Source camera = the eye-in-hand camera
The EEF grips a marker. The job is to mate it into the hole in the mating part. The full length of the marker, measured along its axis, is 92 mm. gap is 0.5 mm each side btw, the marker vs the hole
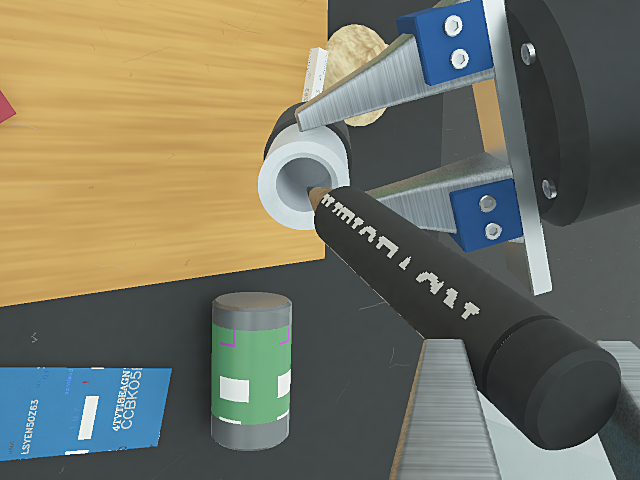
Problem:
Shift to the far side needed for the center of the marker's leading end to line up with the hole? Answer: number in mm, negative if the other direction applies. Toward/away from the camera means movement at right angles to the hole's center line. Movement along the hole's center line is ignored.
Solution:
+1.6

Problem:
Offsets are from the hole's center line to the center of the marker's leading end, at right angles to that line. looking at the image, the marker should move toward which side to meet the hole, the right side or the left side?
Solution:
the left side

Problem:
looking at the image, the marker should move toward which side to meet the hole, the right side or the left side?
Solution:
the left side

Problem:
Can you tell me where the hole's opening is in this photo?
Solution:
(303, 186)

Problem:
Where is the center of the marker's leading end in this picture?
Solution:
(309, 189)

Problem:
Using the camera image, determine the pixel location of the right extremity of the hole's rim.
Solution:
(331, 190)

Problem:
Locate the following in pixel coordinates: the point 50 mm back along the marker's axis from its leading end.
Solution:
(405, 265)

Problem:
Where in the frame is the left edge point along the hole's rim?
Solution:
(275, 182)

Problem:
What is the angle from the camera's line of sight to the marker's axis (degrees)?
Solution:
25°

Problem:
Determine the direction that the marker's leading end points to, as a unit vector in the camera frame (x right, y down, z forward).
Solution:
[-0.35, -0.34, 0.88]

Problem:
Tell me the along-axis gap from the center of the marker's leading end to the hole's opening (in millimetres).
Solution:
6.8 mm

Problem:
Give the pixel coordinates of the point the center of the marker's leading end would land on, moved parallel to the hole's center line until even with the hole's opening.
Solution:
(309, 181)

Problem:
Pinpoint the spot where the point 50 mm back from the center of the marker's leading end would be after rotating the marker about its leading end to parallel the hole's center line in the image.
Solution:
(298, 271)
